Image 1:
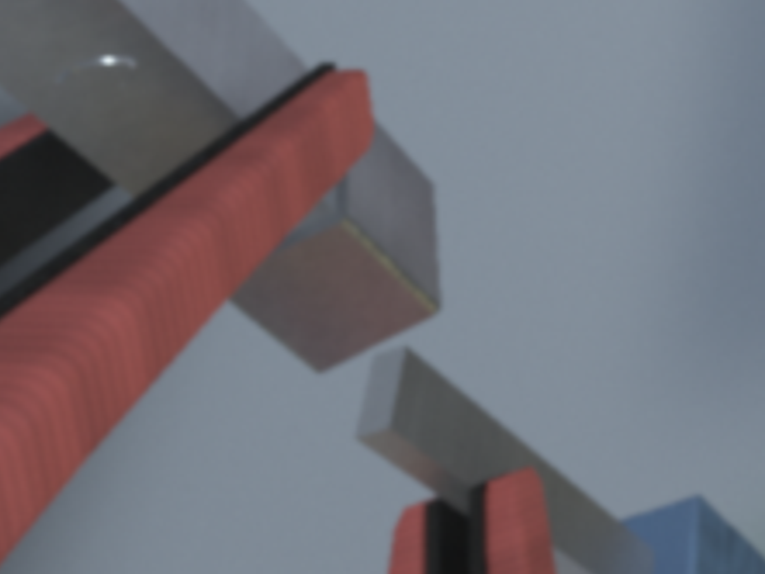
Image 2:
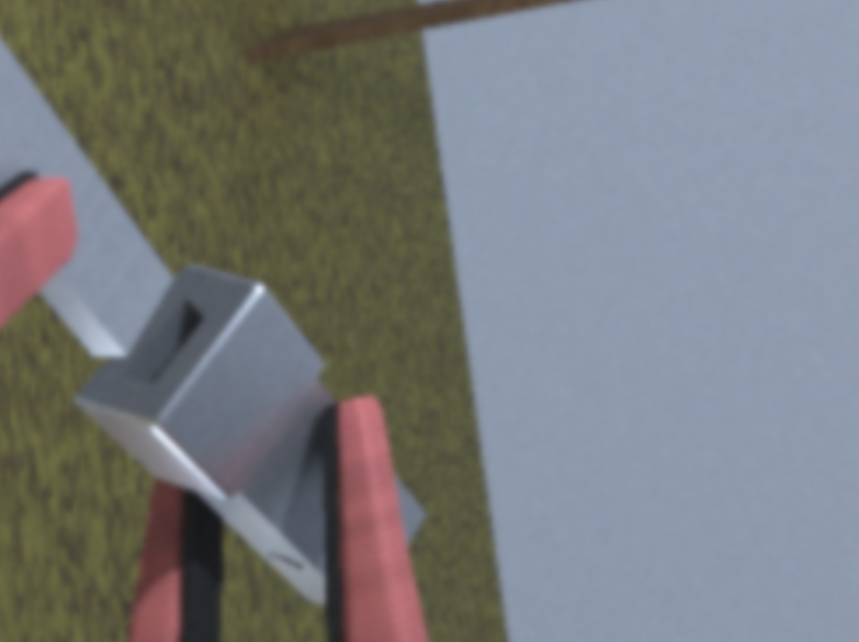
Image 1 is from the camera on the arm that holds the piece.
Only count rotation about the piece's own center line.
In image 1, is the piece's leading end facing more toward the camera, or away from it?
Away
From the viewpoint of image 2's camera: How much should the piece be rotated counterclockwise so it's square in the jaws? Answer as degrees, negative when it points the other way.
+31.5
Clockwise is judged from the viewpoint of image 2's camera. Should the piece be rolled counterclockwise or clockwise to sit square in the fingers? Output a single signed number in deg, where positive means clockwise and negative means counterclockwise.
-31.5
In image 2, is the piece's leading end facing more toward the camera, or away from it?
Toward
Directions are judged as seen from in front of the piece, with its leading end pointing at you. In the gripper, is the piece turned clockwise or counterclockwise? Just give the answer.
Clockwise
